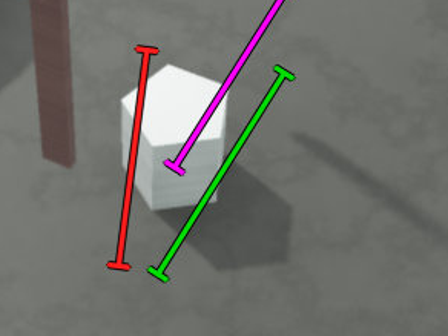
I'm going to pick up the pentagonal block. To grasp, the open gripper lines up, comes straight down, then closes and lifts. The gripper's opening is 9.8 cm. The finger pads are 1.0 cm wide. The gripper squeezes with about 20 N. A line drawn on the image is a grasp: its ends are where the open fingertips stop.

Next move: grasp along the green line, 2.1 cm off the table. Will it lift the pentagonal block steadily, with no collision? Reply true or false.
false
